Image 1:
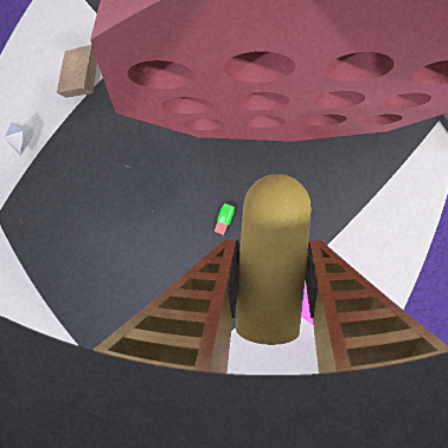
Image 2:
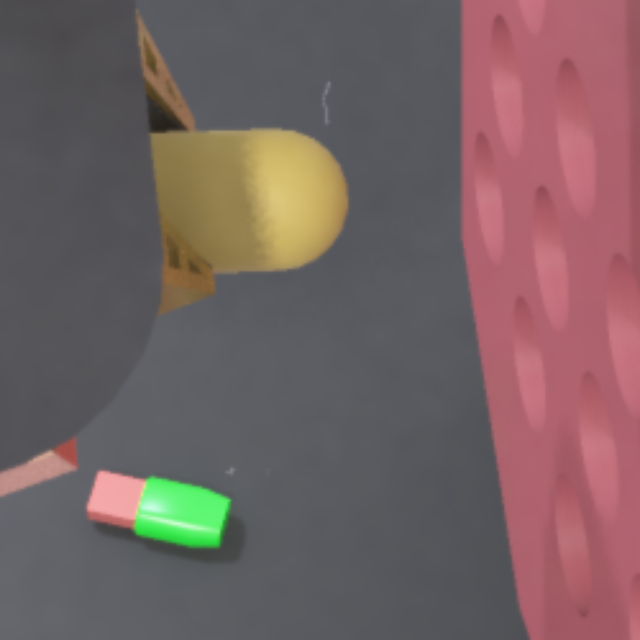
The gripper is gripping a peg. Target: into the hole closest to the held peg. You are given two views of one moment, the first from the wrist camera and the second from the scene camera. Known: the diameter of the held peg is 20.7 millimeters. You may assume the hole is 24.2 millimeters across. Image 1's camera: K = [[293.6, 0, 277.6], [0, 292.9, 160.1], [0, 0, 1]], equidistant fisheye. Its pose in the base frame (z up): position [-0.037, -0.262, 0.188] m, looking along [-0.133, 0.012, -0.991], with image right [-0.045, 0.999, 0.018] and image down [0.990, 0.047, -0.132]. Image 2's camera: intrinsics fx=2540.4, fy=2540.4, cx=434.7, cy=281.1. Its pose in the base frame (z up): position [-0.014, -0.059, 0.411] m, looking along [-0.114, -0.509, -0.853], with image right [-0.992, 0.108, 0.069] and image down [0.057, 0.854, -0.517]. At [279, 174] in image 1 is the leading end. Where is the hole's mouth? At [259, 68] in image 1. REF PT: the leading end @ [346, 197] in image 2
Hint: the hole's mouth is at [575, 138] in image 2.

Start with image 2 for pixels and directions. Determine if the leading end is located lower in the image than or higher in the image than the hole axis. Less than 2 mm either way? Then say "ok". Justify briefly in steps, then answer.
Leading end at [346, 197], hole at [575, 138]
Gap along the axis ≈ 35.7 mm
Pushed straight in, it lands at [583, 167]
Its miss has a component of 30.0 px down in the image
Scale that way ≈ 6.71 px/mm
Offset = 30.0 / 6.71 = 4.5 mm
Answer: Lower

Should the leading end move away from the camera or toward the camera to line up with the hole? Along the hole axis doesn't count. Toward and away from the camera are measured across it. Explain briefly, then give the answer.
Image 2: leading end at [346, 197], hole at [575, 138]
Image 1: leading end at [279, 174], hole at [259, 68]
Let g be the gap along the axis, d the offset away from image 2's camera, and s the offset downward in image 2
s ≈ 4.5 mm
In image 2 it looks 34.2 mm out along the axis: 0.98 g + 0.22 d = 34.2
In image 1 it looks 5.3 mm across the axis (right is positive): -0.51 d + 0.86 s = 5.3
Solving: g = 35.5 mm, d = -2.8 mm
Answer: Away

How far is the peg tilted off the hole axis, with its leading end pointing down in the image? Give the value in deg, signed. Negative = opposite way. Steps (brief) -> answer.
Leading end at [346, 197]
20 mm back along its center line: [209, 202]
If it were straight, that would be at [211, 214]
The difference has a component of 12.5 px up in the image
At about 6.88 px/mm, that's 12.5 / 6.88 = 1.8 mm
Its back end leans asin(1.8 / 20) = 5° that way, so its leading end points down in the image
Answer: 5

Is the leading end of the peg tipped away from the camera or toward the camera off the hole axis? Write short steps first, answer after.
If it were straight, the peg would be seen about 83° from end-on
It's seen about 87° from end-on
Its back end leans 87 - 83 = 4° away from the camera, so its leading end points toward the camera
Answer: Toward
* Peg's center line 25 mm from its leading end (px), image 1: [273, 255]
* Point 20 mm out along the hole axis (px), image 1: [260, 125]
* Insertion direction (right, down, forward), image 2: [0.98, -0.13, 0.16]
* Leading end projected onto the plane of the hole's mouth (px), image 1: [275, 68]
